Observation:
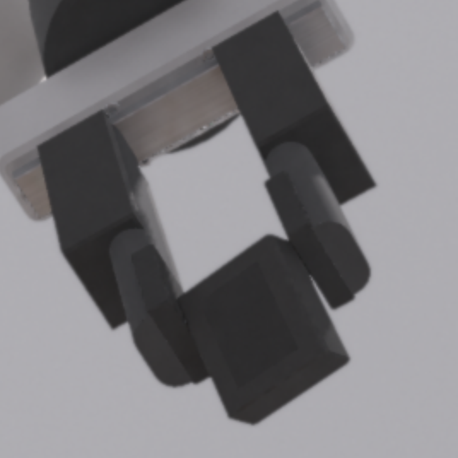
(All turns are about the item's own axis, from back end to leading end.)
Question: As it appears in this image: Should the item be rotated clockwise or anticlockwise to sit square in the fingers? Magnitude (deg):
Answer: 18° clockwise

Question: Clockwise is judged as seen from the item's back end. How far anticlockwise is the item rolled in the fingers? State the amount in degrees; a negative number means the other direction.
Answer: -18
